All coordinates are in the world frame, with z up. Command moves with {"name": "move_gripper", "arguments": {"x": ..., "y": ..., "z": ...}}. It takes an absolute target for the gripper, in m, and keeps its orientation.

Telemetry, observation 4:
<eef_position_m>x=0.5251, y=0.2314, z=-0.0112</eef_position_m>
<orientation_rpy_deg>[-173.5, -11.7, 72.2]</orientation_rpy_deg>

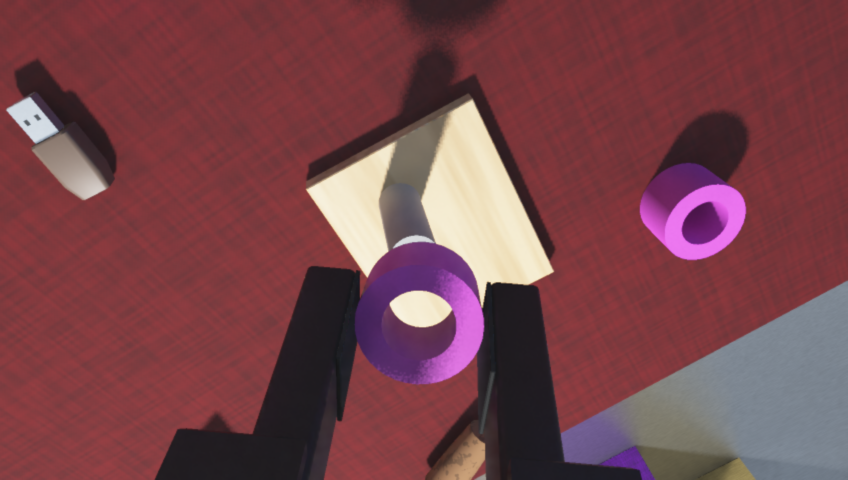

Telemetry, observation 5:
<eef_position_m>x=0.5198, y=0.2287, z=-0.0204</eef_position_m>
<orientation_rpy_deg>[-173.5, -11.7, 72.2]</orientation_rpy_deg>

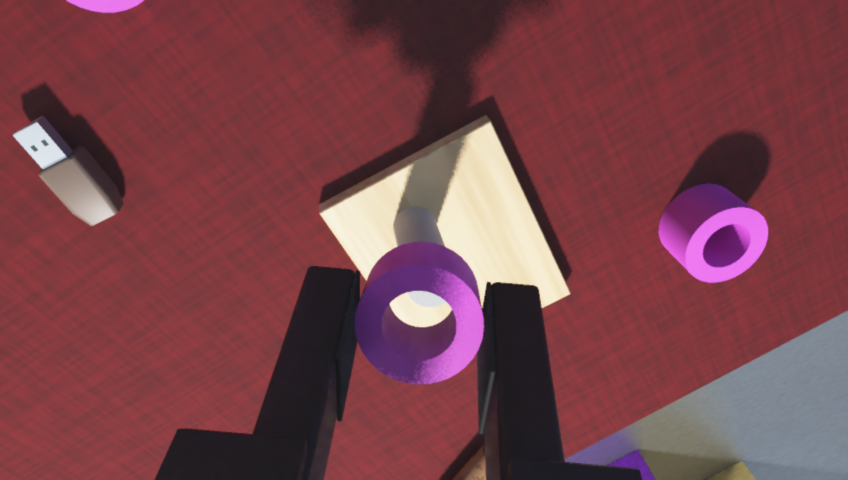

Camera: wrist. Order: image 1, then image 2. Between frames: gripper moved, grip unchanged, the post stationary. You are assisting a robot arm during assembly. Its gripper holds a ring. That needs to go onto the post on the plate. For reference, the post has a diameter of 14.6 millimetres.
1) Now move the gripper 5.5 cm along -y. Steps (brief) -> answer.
Now at x=0.5198, y=0.2287, z=-0.0204
Move by x=0.0000, y=-0.0550, z=0.0000
x: 0.5198 + 0.0000 = 0.5198
y: 0.2287 - 0.0550 = 0.1737
z: -0.0204 + 0.0000 = -0.0204
Final answer: {"name": "move_gripper", "arguments": {"x": 0.5198, "y": 0.1737, "z": -0.0204}}

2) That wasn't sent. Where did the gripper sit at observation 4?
x=0.5251, y=0.2314, z=-0.0112

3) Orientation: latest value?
[-173.5, -11.7, 72.2]
